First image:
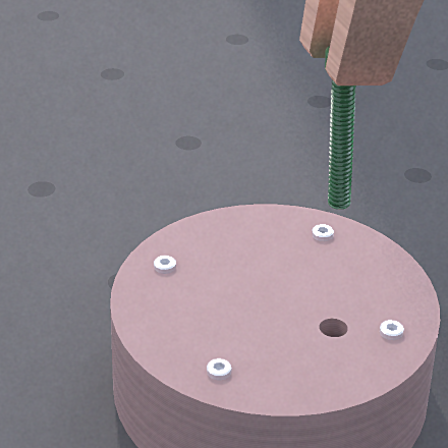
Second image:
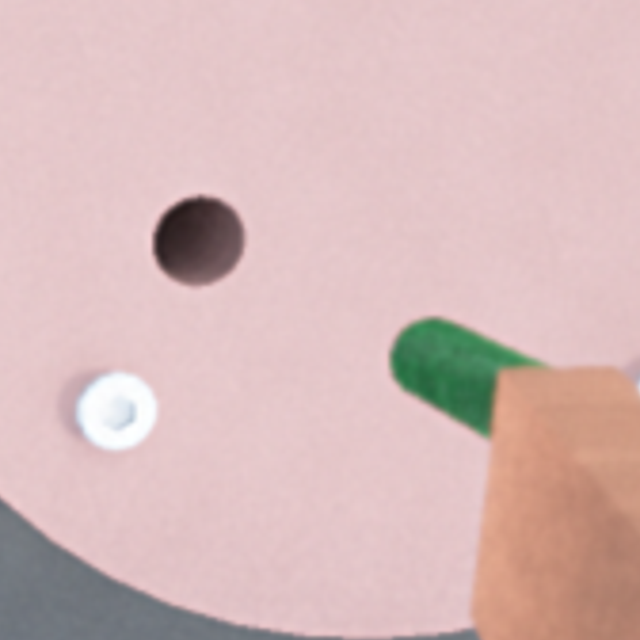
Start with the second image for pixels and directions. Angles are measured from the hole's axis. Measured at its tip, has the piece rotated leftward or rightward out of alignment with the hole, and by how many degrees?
Rightward, 2.1°

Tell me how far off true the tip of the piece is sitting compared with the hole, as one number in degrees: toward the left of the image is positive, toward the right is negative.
-2.1°

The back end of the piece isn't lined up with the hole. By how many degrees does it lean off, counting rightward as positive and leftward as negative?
-2.1°

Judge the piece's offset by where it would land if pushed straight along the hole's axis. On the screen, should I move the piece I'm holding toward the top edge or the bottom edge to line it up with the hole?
top

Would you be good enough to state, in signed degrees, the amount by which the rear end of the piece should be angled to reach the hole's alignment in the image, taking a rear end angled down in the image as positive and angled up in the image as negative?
+3.4°

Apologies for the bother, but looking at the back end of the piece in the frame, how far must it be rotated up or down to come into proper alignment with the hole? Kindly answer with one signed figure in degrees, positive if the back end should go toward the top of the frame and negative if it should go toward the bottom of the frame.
-3.4°

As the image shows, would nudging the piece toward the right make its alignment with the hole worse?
Yes
